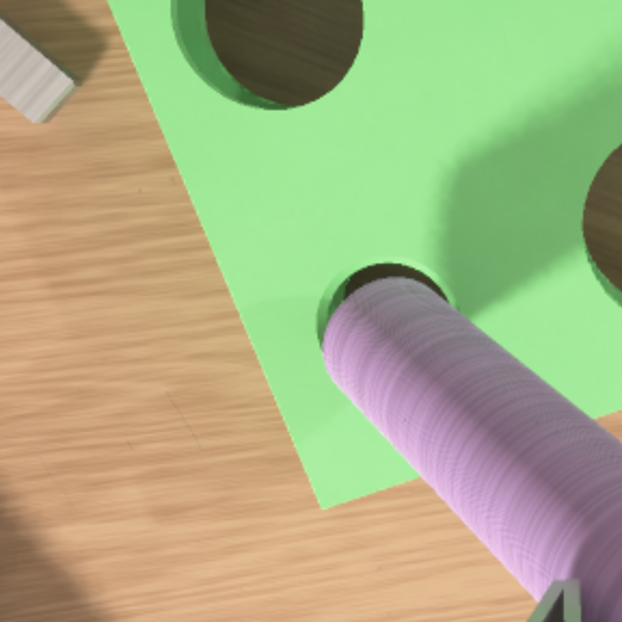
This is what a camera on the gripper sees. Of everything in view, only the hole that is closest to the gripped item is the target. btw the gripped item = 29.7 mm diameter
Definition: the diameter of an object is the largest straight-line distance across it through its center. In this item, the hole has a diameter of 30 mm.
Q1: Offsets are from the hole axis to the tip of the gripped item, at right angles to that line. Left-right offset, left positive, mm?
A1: -1.9 mm
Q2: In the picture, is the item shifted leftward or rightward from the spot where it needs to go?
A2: It's shifted rightward.
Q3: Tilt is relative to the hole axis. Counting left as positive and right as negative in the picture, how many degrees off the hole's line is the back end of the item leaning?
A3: -30°
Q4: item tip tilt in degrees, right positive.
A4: -30
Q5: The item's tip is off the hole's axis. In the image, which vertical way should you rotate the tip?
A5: Down
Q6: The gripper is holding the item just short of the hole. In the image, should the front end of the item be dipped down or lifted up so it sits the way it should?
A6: down
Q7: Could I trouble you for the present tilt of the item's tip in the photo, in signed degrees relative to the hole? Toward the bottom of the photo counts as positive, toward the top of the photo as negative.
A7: -12°
